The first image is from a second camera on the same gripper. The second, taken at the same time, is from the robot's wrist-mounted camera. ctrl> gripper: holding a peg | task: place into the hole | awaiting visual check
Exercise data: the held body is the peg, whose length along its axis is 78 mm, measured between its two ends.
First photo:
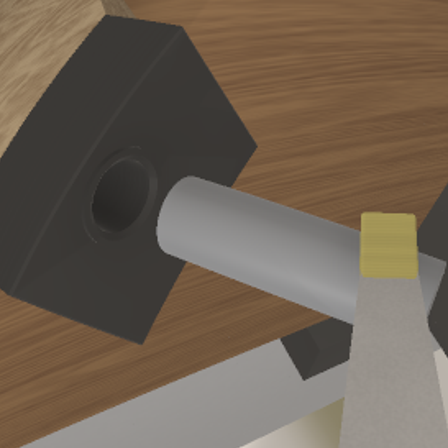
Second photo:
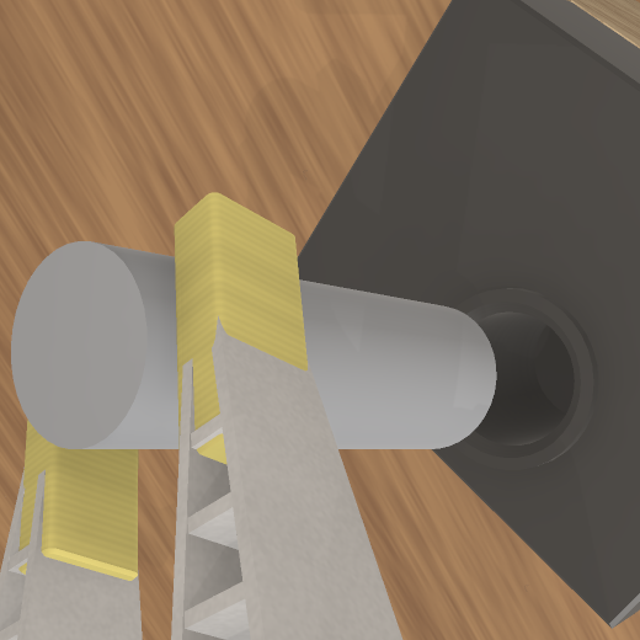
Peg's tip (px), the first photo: x=181, y=215
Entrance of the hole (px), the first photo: x=125, y=198
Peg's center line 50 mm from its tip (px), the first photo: x=332, y=268
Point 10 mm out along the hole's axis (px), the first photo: x=145, y=208
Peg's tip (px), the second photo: x=430, y=377
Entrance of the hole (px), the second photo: x=504, y=380
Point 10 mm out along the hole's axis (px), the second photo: x=477, y=386
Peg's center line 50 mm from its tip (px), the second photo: x=235, y=360
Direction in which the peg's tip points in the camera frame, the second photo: [0.68, 0.01, 0.73]
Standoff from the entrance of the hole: 23.4 mm
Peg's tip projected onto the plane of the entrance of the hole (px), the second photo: x=496, y=365
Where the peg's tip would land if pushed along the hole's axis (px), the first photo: x=132, y=192
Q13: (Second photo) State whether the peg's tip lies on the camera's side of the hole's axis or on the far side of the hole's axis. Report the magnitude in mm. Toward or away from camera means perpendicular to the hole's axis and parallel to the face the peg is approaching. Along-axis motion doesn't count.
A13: Far side, 1.0 mm
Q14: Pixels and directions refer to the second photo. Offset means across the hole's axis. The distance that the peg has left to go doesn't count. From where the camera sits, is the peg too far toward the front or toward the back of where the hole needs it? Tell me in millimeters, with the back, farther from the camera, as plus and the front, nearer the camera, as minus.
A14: +1.0 mm
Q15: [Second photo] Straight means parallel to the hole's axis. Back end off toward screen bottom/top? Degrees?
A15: Toward screen top, 8.3°
